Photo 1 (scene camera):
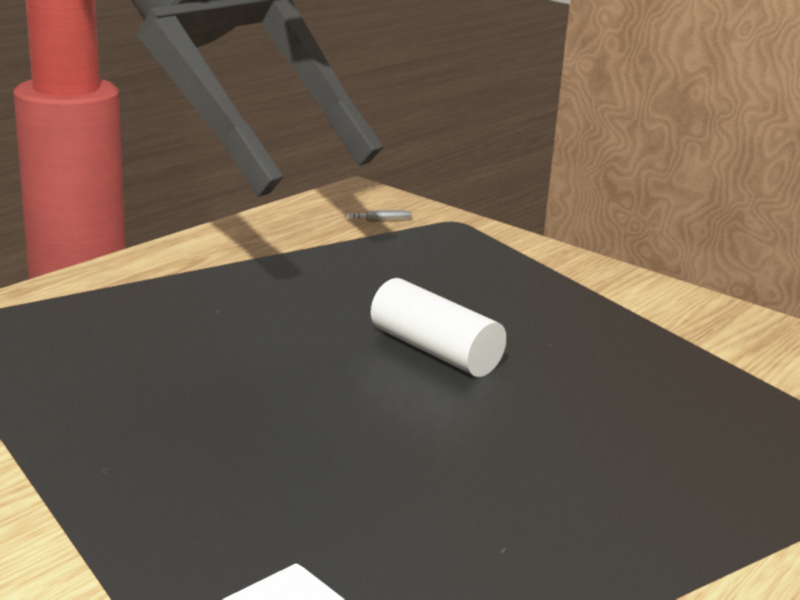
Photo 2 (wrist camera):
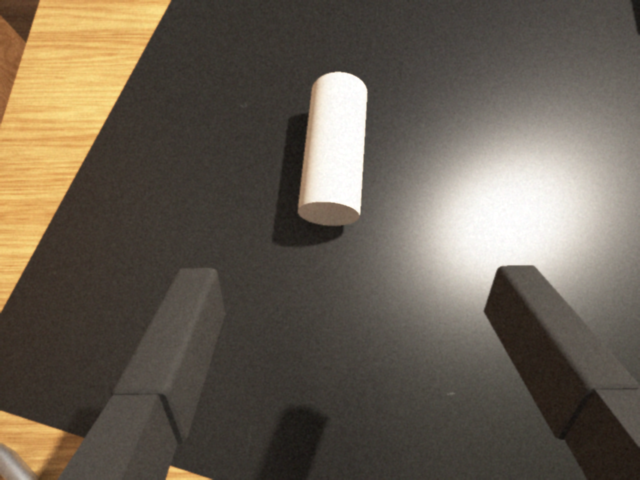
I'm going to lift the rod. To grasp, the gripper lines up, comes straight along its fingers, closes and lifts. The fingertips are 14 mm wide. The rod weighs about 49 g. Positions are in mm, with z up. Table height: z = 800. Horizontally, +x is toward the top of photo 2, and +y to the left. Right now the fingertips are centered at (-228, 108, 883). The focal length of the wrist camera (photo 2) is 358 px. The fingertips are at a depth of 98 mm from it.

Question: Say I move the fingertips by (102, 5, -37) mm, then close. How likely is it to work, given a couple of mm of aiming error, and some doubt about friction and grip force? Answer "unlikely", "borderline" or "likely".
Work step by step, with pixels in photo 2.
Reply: Open fingertips: (251, 86) and (410, 85)
Their height above the table: 46 mm
Way in: clear.
Between the pads: nothing. They close 13 mm to the side of it.
Answer: unlikely

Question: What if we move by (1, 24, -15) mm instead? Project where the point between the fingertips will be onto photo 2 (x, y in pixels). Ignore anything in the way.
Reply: (273, 295)

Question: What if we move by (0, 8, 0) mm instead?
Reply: (326, 291)

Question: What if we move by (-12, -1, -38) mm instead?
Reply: (349, 343)

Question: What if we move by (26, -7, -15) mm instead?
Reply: (369, 220)

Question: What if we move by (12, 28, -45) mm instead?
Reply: (273, 280)

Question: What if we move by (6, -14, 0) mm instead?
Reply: (403, 268)

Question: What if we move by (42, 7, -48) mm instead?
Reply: (325, 214)

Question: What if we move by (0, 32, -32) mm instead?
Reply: (258, 307)
